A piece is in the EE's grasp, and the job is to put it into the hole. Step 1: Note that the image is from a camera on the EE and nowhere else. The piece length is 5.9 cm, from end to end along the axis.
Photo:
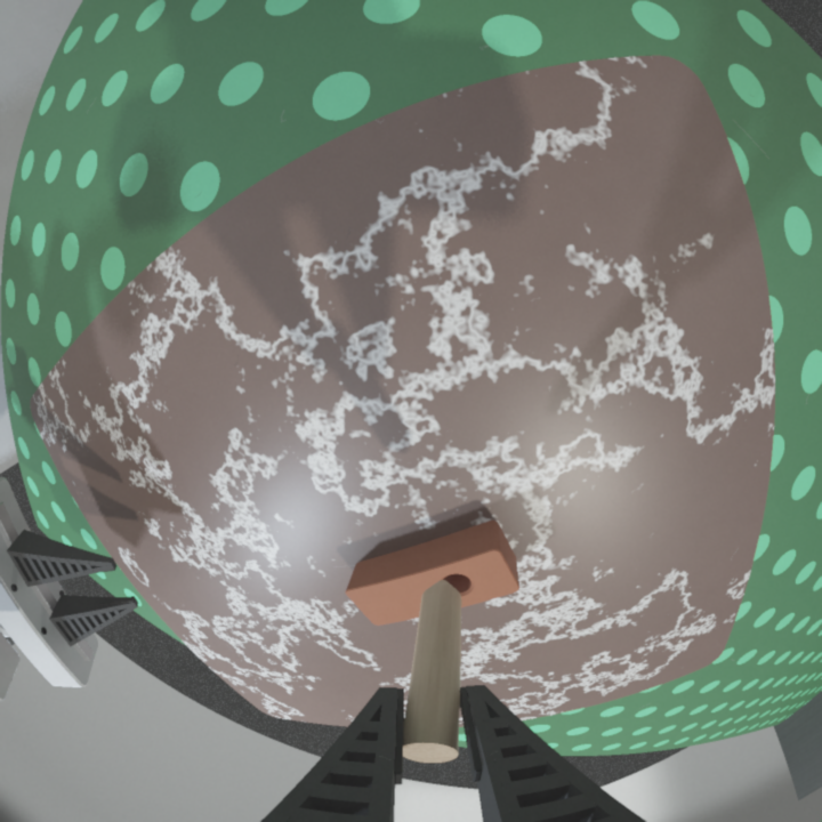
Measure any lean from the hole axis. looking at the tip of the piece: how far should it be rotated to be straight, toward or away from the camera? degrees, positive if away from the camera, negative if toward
-6°
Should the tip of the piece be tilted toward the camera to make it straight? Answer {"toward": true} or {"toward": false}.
{"toward": true}
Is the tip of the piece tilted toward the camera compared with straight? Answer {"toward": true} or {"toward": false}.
{"toward": false}
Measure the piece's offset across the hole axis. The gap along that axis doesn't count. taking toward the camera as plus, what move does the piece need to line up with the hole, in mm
-28.6 mm
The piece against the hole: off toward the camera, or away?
toward the camera
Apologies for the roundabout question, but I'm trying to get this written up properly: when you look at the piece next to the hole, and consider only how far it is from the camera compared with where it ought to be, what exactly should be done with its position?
Move it farther from the camera
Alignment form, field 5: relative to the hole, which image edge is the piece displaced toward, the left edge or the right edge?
Left edge
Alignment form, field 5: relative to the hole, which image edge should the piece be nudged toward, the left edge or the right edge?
Right edge
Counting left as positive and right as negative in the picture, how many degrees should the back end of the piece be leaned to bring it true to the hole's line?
2°
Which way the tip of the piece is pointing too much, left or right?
It points too much to the left.
